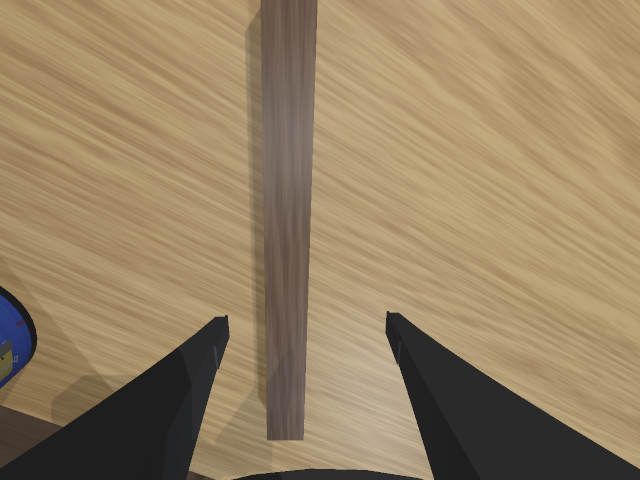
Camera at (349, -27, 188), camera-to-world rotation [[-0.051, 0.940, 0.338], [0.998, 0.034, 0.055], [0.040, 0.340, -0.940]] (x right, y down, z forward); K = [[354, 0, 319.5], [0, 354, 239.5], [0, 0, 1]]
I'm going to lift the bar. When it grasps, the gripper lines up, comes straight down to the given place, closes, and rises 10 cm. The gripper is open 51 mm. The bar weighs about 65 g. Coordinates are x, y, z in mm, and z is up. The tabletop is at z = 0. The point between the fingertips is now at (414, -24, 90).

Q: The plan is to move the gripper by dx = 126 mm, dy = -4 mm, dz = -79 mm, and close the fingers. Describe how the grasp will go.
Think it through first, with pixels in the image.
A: Open fingertips: (254, 421) and (332, 418)
Their height above the table: 10 mm
Way in: clear.
The fingers overlap it by 9 mm from their tips.
Width at the pads: 22 mm
Once gripped, the pads press on it head-on.
Weight: about 65 g
Center of mass: (287, 257), 115 mm horizontally from the middle of where it's gripped
The pads can hold that.
Answer: It's held firmly, and lifts cleanly.

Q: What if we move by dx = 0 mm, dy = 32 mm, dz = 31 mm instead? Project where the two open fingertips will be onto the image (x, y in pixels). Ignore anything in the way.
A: (336, 400) and (540, 394)

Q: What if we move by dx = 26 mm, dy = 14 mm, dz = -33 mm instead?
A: (279, 334) and (395, 331)

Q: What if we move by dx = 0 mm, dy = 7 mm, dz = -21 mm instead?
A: (257, 294) and (390, 291)

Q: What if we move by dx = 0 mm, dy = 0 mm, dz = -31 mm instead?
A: (244, 282) and (369, 279)

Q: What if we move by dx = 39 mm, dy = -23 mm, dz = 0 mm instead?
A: (168, 418) and (311, 413)

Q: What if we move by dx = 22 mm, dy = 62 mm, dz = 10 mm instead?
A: (417, 403) and (569, 398)

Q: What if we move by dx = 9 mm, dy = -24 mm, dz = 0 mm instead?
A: (154, 346) and (310, 342)
